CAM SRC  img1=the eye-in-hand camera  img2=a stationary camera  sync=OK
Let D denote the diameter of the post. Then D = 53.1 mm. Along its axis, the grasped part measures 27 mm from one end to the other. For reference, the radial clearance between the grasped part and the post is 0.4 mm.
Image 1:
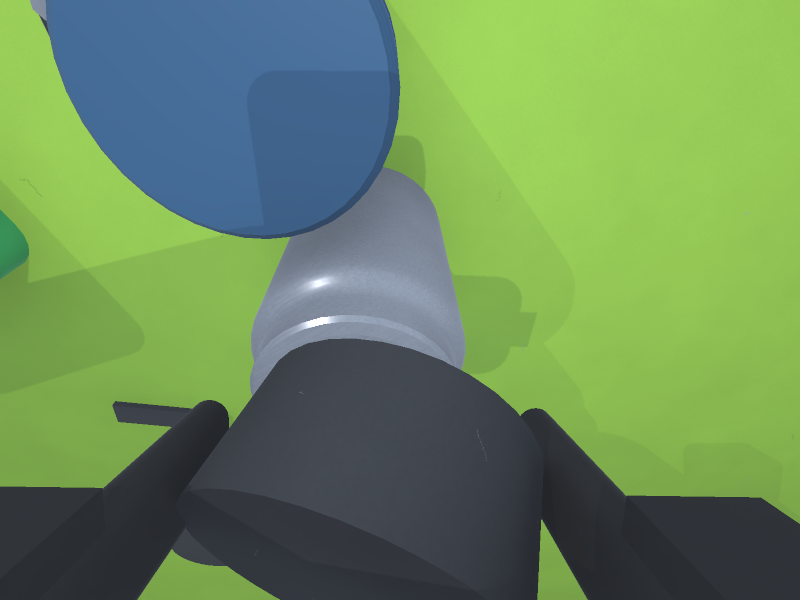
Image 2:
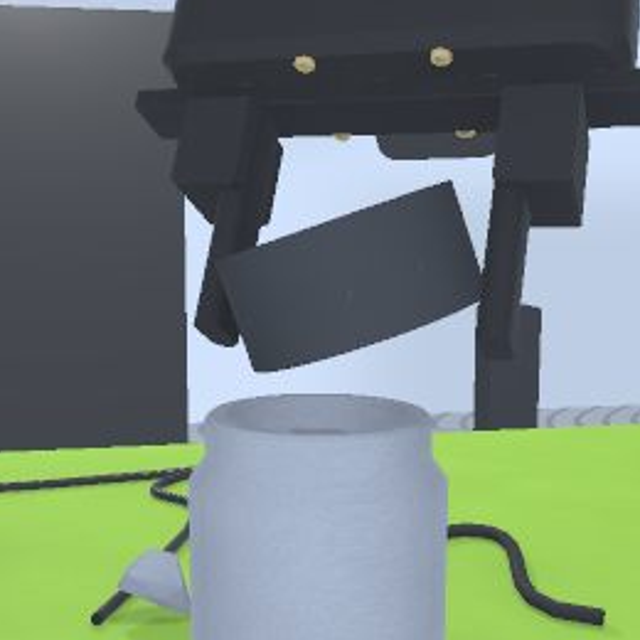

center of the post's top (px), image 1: [355, 399]
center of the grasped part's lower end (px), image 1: [395, 441]
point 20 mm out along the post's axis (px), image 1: [348, 472]
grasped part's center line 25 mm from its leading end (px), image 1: [346, 575]
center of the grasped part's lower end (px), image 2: [369, 331]
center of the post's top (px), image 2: [318, 412]
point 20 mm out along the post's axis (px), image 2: [318, 327]
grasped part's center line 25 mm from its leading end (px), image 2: [335, 230]
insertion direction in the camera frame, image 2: [0.00, 0.99, 0.15]
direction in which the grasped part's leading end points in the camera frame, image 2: [0.33, 0.94, 0.11]
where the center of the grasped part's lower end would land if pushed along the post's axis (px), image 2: [368, 408]
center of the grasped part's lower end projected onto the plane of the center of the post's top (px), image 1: [394, 375]
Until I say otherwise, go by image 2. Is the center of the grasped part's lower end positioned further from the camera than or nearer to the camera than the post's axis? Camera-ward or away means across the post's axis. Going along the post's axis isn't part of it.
further
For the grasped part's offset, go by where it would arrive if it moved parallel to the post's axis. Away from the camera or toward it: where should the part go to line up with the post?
Toward it
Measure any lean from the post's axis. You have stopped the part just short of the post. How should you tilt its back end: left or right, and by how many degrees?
Right, 19°
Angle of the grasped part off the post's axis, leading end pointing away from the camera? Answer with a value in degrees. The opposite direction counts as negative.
-1
